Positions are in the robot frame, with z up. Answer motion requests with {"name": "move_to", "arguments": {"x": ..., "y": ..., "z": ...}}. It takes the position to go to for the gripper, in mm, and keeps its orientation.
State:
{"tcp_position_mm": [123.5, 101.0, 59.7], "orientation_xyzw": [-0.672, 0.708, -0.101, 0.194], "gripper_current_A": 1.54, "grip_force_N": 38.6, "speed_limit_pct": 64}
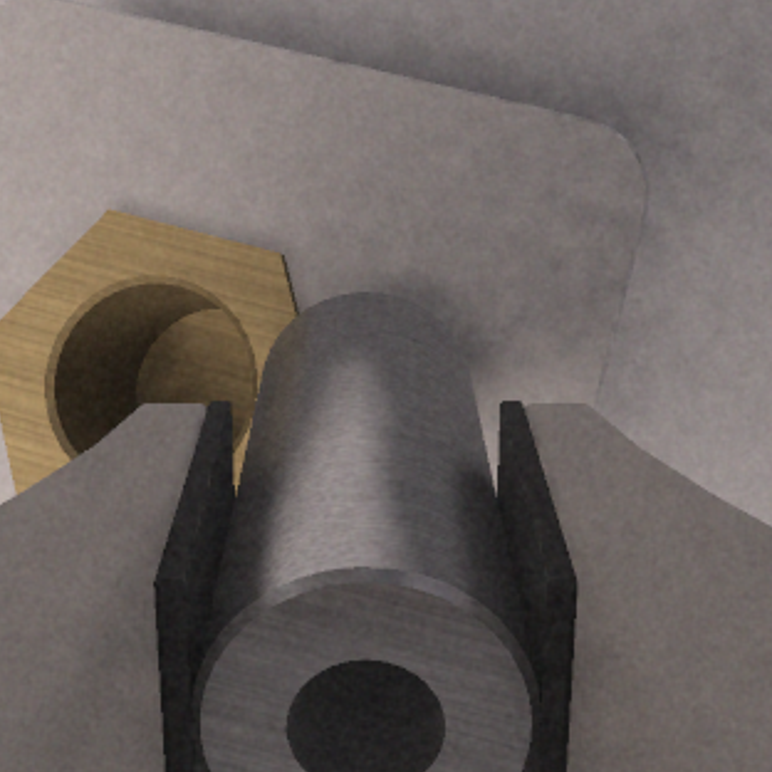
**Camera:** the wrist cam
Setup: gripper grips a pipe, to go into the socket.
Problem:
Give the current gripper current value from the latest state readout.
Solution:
1.54 A
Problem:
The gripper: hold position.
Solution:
{"name": "move_to", "arguments": {"x": 123.5, "y": 101.0, "z": 59.7}}
